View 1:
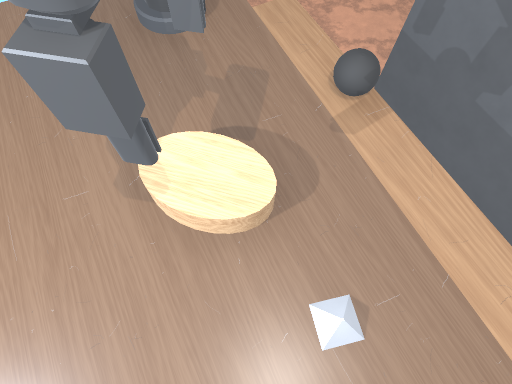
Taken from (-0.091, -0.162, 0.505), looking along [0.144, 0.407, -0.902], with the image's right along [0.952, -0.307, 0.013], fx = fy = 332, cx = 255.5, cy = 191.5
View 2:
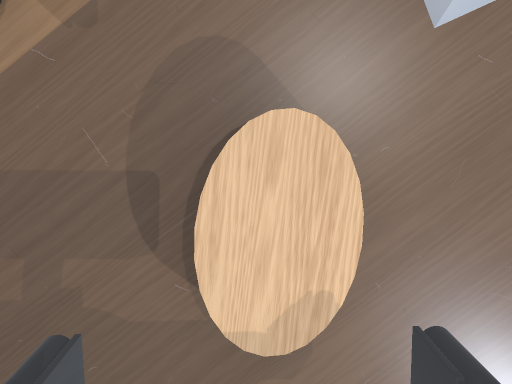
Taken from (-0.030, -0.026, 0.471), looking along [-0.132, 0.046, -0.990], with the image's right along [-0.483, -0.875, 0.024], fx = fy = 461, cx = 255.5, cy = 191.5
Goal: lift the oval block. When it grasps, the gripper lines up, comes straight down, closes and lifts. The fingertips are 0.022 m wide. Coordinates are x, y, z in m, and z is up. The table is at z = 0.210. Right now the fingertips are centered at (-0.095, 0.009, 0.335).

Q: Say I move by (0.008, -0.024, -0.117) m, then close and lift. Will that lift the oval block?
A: Yes.

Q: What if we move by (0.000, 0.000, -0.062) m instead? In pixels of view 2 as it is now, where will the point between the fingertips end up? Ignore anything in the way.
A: (248, 293)

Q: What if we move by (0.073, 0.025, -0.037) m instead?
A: (95, 184)
